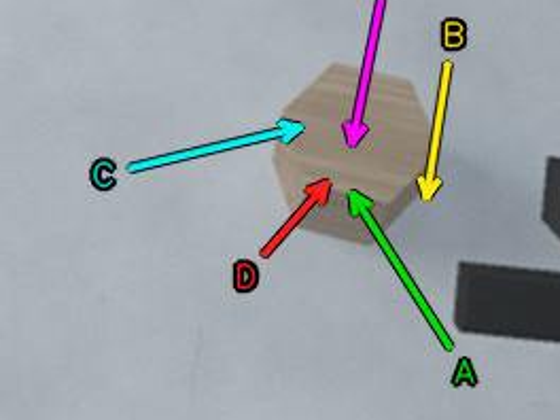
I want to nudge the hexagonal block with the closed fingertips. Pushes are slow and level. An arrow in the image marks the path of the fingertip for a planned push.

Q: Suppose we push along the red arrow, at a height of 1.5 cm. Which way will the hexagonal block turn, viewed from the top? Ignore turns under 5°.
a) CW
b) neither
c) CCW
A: b
